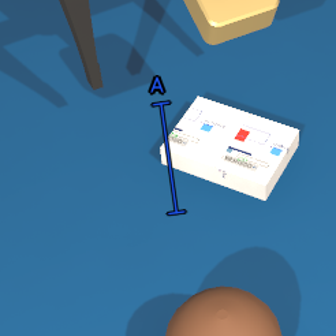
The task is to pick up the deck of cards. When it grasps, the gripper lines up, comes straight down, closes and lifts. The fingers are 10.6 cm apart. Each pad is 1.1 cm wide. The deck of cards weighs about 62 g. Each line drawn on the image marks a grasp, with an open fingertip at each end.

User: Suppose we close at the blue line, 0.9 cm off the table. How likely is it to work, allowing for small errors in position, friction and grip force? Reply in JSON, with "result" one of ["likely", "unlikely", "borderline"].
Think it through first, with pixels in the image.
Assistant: Open fingertips: (161, 103) and (176, 212)
Way in: clear.
The fingers overlap it by 0.8 cm from their tips.
They meet a corner or a slope.
That's too steep for friction to hold.
Answer: {"result": "unlikely"}
